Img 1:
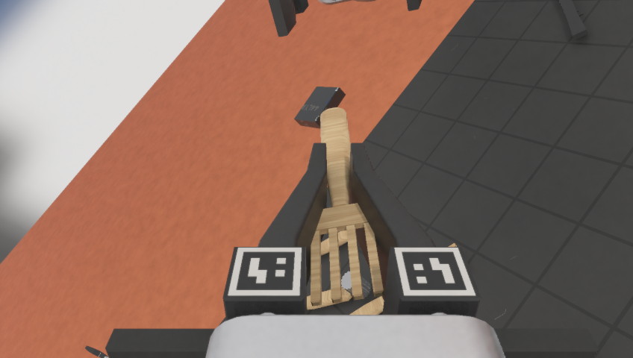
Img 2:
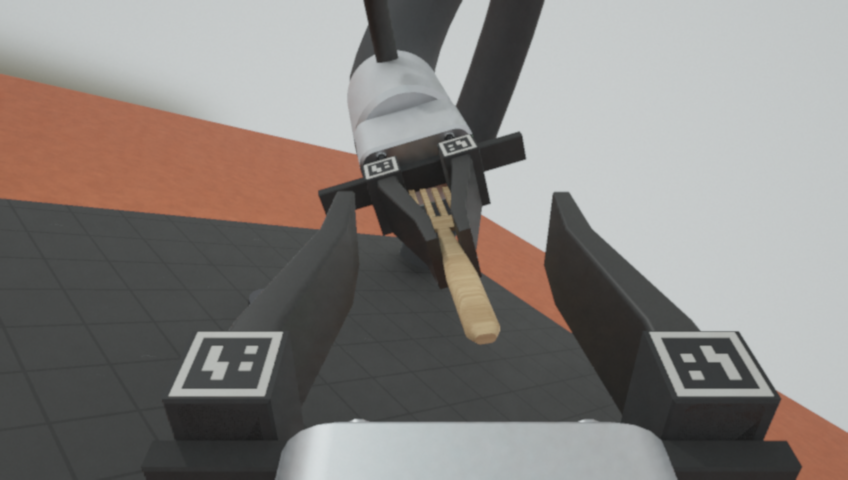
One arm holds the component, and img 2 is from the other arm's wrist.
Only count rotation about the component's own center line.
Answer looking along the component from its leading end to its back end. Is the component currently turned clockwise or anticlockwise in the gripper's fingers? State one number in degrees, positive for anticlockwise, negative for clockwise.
-12
